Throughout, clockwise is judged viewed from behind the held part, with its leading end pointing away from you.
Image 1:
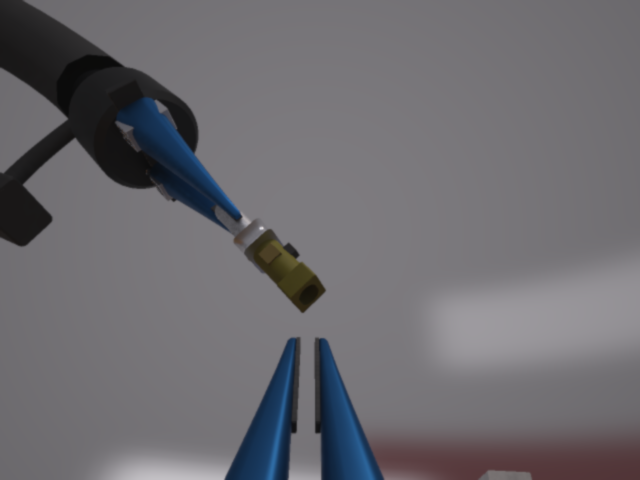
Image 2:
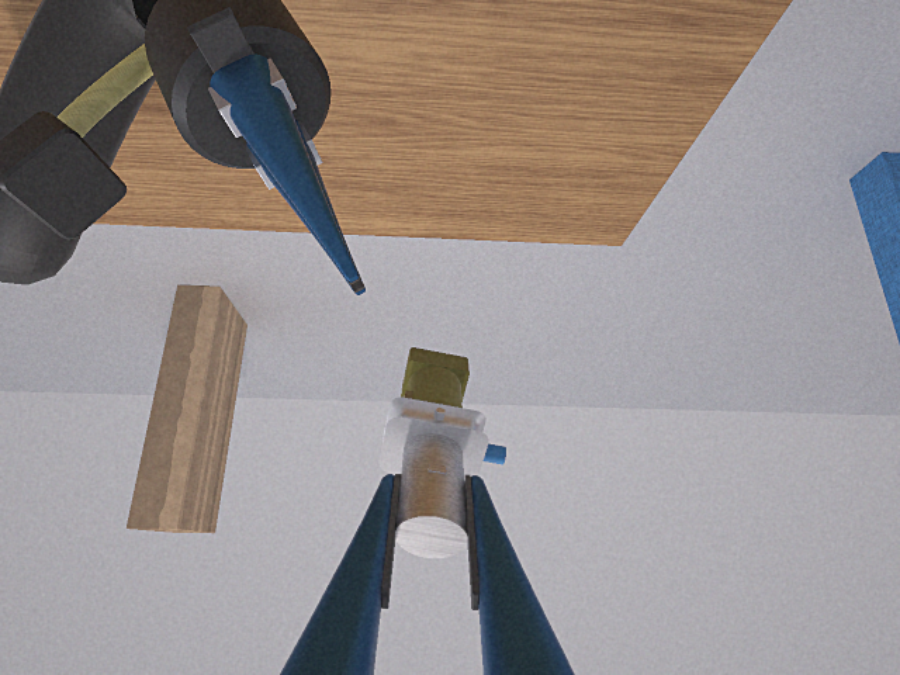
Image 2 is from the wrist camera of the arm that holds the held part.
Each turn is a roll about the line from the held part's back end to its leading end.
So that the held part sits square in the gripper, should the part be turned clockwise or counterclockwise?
counterclockwise
